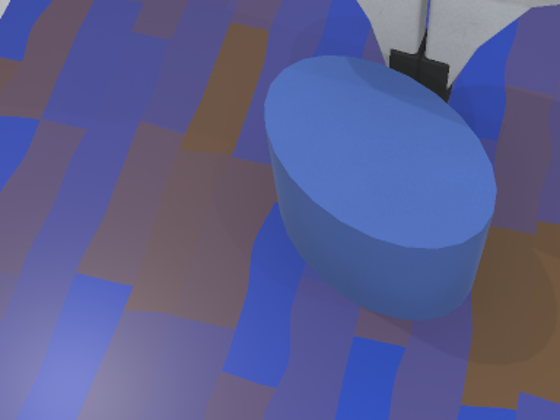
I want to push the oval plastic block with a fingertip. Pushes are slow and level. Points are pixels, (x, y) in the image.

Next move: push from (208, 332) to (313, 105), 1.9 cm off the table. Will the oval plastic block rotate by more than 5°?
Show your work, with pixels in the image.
In the image, it goes mostly up.
The center of mass is at (375, 190). Projected to the push's height, it's at (375, 196).
The push's line passes left of the center of mass.
Pushing up, left of the center of mass, turns it clockwise.
Answer: Yes.
